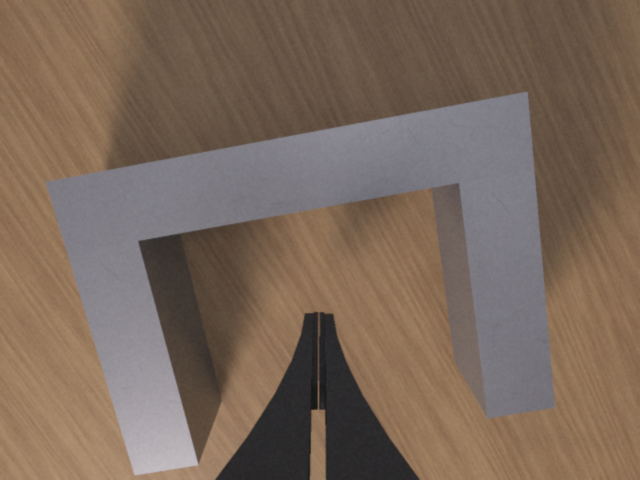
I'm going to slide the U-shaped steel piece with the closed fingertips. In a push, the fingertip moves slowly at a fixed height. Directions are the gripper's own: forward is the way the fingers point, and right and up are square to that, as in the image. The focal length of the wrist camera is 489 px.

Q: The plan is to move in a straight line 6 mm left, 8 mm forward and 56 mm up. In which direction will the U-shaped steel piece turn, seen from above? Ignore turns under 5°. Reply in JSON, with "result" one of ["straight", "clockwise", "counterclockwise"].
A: {"result": "straight"}
